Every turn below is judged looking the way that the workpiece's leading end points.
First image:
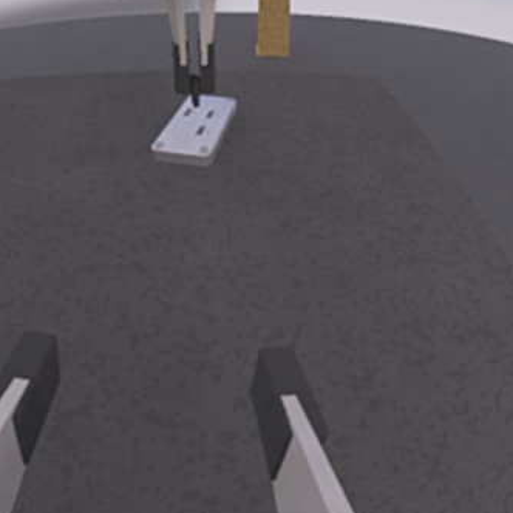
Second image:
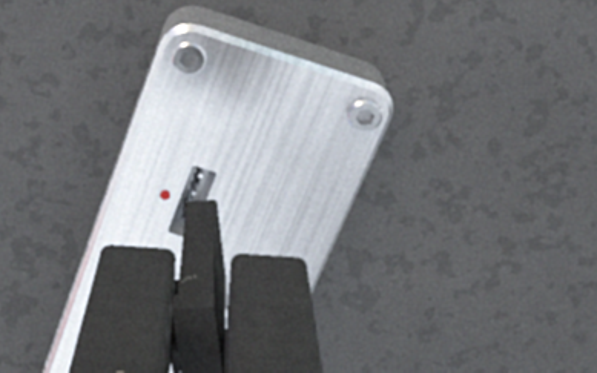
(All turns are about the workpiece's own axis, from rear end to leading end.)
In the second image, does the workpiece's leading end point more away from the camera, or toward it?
away

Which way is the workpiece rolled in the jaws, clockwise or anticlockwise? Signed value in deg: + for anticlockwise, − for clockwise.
9
